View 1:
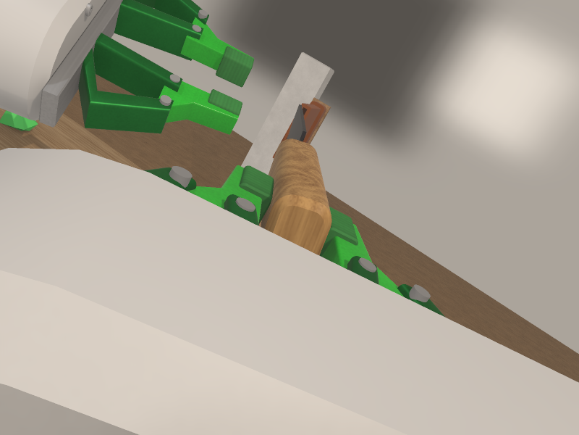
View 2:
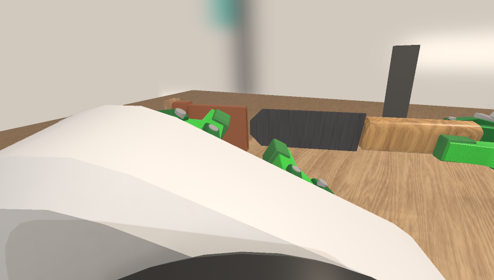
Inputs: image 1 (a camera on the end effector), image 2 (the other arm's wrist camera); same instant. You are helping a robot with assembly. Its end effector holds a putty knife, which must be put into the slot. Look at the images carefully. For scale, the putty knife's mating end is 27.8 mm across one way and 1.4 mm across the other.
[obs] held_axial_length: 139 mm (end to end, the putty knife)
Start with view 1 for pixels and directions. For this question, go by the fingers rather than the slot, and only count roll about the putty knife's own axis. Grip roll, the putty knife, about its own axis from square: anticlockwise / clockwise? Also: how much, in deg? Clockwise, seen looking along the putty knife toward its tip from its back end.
Anticlockwise, 10°
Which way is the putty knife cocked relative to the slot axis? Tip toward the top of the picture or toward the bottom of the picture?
Up
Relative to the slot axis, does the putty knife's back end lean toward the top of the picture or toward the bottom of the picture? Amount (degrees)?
Down, 9°
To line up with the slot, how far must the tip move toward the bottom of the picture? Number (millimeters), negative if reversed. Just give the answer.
2.2
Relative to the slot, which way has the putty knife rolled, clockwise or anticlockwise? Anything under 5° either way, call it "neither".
Anticlockwise
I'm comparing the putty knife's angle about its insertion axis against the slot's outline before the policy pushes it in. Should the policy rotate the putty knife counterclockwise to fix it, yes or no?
No.
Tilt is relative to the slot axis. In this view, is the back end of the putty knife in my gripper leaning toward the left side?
No
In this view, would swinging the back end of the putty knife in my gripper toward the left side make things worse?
No
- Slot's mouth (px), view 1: (291, 133)
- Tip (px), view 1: (291, 129)
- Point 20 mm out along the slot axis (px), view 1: (284, 134)
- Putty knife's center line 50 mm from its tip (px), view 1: (291, 152)
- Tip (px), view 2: (250, 127)
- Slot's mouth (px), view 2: (246, 129)
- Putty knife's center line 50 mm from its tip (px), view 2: (325, 131)
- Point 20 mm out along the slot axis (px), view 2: (274, 131)
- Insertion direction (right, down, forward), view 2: [-0.94, -0.09, 0.34]
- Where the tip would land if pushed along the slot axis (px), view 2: (246, 127)
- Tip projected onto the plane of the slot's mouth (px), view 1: (291, 128)
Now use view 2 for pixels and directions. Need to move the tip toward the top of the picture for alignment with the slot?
No
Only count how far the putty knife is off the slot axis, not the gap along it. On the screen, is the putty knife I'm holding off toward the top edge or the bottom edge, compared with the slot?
top
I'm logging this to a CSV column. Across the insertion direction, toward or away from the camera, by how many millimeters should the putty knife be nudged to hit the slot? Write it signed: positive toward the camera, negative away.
-1.5
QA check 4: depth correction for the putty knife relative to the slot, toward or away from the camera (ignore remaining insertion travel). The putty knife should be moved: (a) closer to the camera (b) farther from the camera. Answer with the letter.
b
